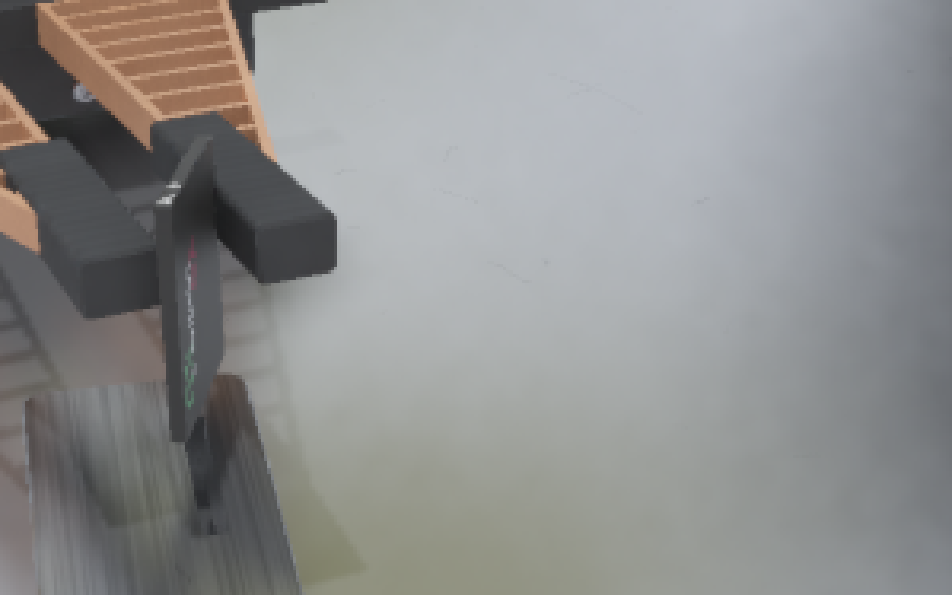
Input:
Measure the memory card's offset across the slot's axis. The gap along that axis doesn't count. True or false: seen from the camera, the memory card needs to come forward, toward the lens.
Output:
True
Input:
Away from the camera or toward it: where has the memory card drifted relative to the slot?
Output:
Away from it
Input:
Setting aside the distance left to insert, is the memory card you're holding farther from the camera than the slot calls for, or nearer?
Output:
Farther
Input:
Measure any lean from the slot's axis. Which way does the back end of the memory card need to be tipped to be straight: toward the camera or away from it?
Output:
The back end needs to be tipped toward the camera.
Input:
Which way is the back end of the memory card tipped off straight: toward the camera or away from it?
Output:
The back end is tipped away from the camera.
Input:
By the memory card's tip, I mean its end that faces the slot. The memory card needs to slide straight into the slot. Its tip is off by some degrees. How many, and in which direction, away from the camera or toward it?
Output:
5 degrees, toward the camera.
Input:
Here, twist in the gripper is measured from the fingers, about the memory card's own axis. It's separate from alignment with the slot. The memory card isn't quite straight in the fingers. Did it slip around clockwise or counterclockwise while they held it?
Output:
It slipped around clockwise, 32 degrees.
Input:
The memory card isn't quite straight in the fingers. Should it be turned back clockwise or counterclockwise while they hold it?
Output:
It should be turned back counterclockwise, 32 degrees.
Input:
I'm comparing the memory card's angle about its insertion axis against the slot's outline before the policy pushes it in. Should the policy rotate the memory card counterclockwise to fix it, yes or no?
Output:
Yes.
